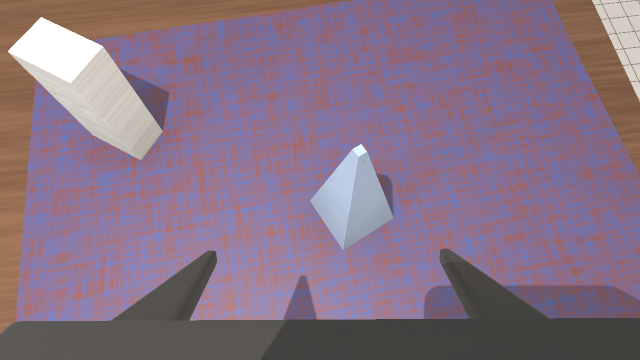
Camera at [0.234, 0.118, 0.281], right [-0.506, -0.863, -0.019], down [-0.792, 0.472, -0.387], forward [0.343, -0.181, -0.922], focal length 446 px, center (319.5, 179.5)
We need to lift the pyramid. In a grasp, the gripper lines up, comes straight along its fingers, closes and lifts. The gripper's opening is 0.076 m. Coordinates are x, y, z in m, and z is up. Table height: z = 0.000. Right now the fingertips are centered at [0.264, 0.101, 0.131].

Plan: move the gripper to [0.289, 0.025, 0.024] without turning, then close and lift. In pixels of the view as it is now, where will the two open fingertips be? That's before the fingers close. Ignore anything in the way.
[352, 199] and [476, 197]

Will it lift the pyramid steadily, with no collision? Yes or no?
No
